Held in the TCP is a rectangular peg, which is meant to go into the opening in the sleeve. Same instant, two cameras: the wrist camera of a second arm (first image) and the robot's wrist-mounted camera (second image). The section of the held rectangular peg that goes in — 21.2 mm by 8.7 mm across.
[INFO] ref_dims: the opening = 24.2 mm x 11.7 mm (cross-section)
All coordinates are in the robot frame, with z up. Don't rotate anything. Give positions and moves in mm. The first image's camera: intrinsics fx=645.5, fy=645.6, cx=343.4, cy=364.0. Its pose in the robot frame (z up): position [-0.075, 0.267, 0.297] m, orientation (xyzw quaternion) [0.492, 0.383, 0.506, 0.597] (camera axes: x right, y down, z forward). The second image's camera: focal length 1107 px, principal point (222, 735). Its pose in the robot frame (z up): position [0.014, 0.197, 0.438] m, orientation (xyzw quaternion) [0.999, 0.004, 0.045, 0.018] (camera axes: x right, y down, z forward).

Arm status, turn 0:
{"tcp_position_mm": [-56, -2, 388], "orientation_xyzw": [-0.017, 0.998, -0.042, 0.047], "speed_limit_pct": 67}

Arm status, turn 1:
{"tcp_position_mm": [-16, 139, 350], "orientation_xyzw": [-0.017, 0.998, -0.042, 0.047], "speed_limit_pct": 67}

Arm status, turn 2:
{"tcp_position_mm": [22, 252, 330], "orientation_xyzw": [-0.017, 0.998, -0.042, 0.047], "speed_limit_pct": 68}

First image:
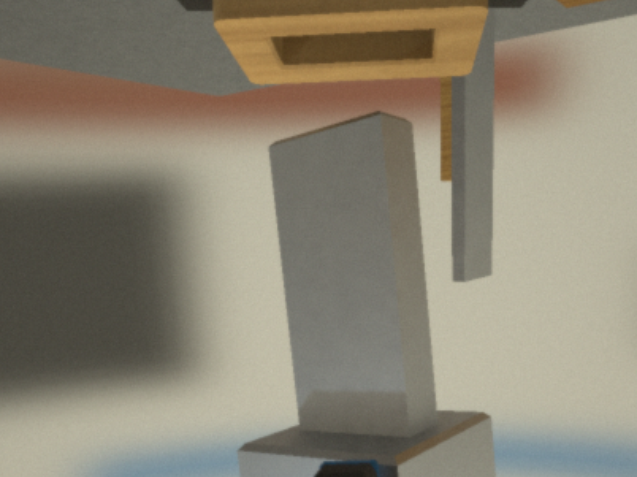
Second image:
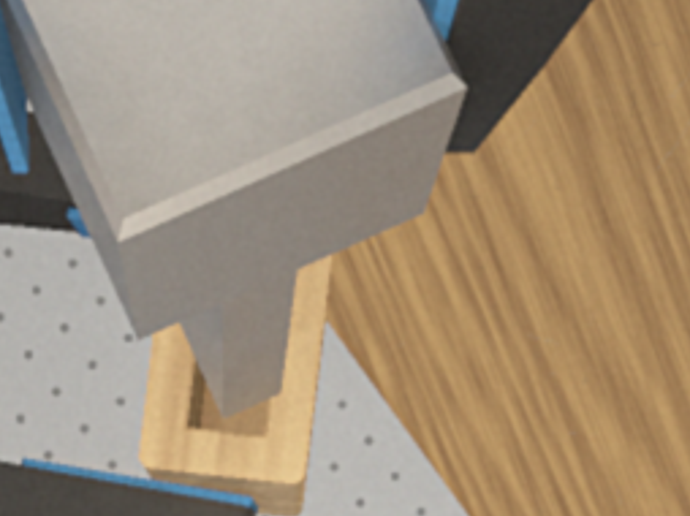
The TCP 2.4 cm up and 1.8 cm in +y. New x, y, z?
[22, 270, 354]

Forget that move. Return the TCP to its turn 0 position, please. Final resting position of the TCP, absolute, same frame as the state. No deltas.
[-56, -2, 388]

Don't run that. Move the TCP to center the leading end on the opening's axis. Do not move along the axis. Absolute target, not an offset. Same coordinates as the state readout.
[23, 254, 330]
